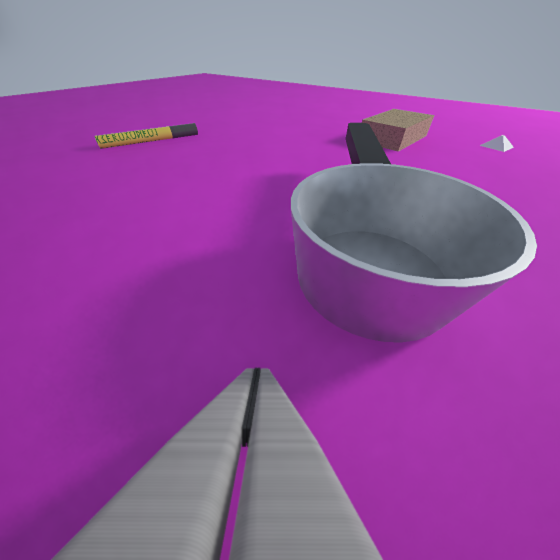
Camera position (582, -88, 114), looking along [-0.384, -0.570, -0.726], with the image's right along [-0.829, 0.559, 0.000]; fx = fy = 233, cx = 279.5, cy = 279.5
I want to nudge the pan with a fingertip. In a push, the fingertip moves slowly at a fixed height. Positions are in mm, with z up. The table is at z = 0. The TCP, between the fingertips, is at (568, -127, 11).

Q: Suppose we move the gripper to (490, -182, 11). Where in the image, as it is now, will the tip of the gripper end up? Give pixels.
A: (314, 246)

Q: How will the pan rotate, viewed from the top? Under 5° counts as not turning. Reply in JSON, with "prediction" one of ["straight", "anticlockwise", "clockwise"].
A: {"prediction": "clockwise"}

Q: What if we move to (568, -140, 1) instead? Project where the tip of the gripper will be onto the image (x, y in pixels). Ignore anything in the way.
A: (246, 360)
